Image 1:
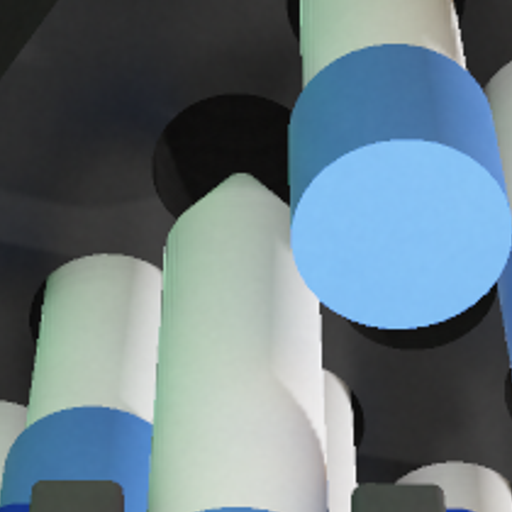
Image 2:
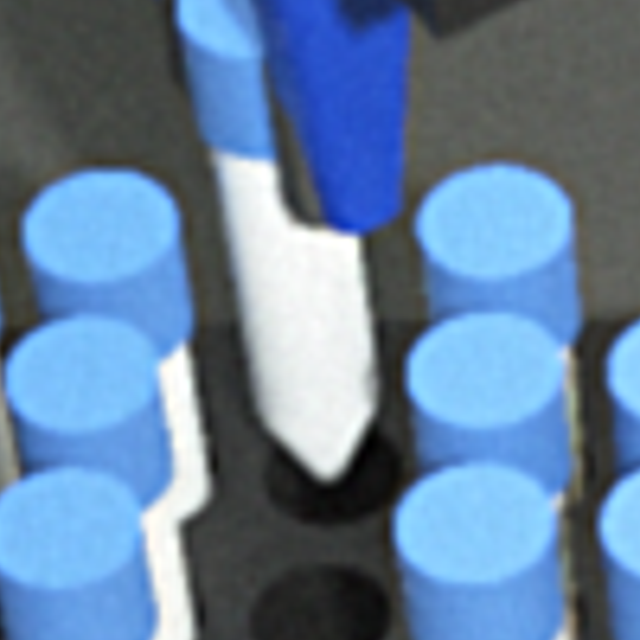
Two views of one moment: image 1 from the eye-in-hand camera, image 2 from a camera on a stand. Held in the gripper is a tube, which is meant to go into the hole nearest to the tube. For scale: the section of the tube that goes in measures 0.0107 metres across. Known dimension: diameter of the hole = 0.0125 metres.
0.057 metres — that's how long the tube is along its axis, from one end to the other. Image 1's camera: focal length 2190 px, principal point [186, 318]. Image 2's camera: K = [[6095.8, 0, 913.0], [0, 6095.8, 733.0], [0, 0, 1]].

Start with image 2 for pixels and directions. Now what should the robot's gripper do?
It's lined up and straight, so guide it straight in.
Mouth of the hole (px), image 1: [236, 169]
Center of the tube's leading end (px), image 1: [241, 189]
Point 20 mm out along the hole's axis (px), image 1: [234, 318]
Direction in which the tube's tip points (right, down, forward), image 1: [0.03, -0.55, 0.83]
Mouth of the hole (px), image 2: [333, 473]
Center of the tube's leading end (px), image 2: [327, 465]
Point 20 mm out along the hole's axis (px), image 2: [311, 321]
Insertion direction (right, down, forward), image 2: [0.02, 0.62, 0.78]
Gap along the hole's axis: 1.8 mm
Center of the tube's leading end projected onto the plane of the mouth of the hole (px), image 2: [329, 478]
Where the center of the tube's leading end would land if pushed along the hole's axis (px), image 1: [241, 177]
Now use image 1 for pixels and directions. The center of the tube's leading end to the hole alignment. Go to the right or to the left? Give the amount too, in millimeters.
0.4 mm left
